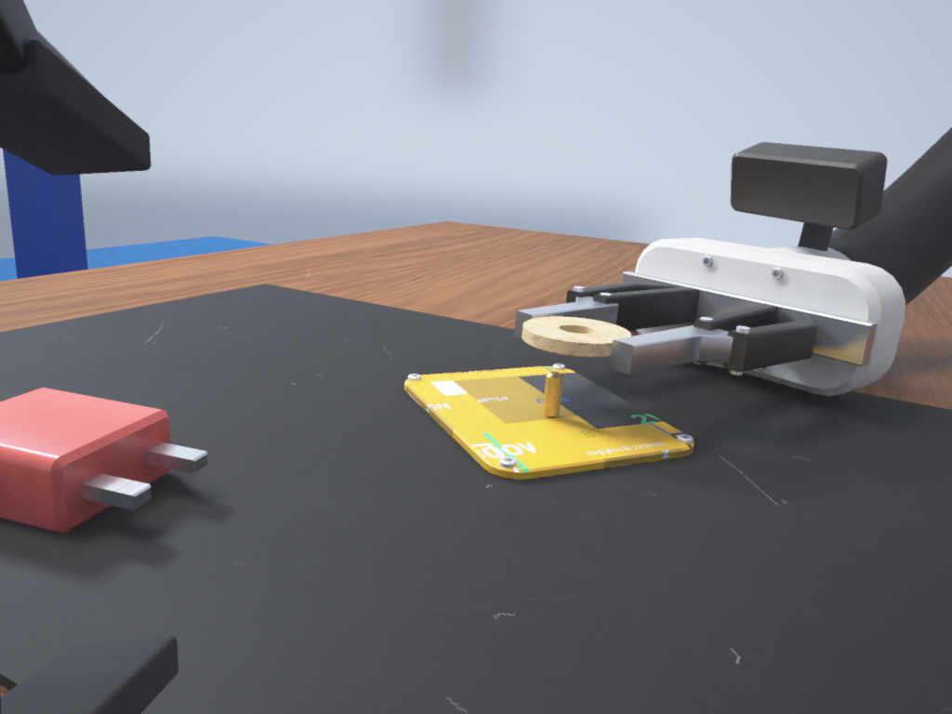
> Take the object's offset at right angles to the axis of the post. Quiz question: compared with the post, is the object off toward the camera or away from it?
Away from it
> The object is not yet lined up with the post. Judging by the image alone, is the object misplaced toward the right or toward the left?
Toward the right
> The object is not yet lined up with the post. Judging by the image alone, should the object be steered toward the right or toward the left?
Toward the left
